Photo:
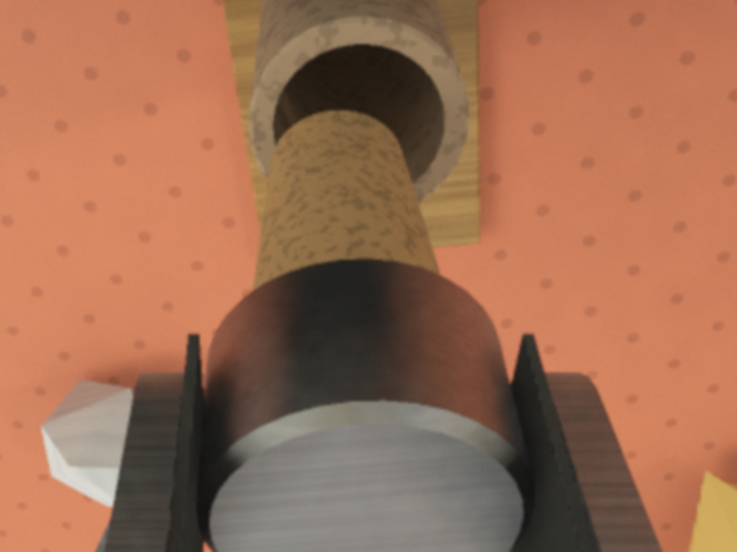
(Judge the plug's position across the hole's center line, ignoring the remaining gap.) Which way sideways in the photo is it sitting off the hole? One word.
left
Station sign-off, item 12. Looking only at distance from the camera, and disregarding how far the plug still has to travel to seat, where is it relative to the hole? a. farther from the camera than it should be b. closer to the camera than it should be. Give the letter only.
a
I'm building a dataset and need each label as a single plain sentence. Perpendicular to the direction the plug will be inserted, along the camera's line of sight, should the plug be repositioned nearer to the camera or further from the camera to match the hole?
It should be repositioned nearer to the camera.
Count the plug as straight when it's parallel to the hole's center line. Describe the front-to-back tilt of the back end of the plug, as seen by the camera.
Leaning away from the camera
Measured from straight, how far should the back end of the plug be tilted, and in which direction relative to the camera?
7°, toward the camera
